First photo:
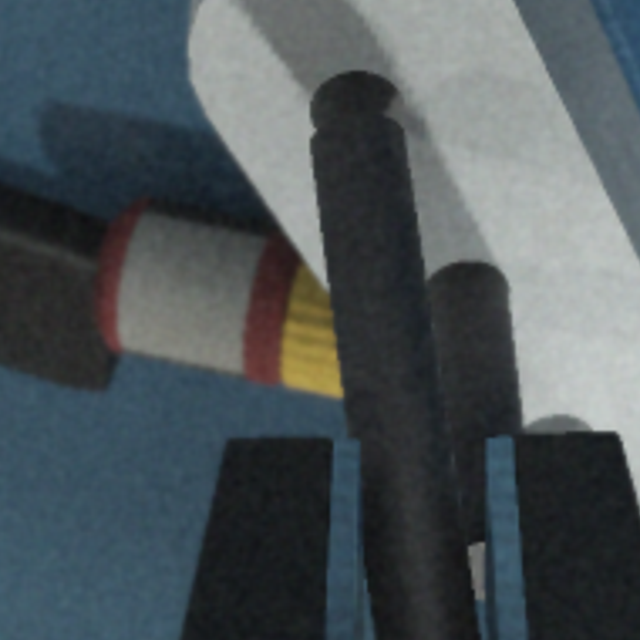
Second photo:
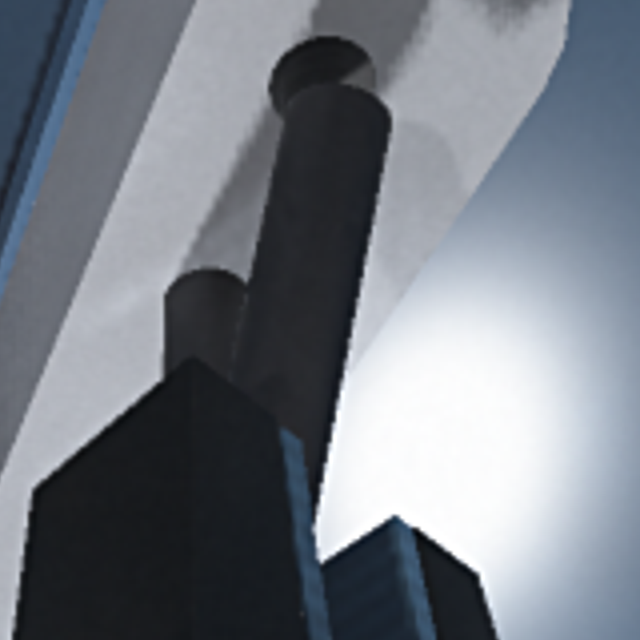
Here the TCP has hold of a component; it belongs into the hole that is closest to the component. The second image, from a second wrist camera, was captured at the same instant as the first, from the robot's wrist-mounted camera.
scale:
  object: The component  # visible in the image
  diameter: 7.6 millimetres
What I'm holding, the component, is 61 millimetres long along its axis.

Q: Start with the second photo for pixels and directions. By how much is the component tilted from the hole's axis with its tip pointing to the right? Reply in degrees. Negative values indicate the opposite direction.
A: 14
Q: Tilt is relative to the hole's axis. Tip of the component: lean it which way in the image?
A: Left
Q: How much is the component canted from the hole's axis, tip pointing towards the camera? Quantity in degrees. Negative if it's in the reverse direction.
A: 17
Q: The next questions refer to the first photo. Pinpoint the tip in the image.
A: (357, 140)
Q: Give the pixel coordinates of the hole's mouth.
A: (357, 111)
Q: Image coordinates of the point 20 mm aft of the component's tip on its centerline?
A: (389, 368)
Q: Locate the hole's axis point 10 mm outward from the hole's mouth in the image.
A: (360, 189)
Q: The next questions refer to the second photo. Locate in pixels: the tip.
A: (338, 118)
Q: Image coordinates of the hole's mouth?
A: (321, 85)
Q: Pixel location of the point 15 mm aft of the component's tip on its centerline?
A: (300, 305)
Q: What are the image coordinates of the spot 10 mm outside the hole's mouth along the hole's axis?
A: (328, 171)
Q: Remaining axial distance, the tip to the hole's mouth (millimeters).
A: 5 mm
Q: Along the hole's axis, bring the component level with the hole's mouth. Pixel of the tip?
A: (334, 73)
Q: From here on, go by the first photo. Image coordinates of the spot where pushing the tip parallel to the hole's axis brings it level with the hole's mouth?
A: (355, 98)
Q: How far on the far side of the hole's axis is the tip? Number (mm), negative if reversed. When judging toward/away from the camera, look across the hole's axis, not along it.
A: -1
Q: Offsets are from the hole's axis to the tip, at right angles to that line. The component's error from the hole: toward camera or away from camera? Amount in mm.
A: Toward camera, 1 mm.
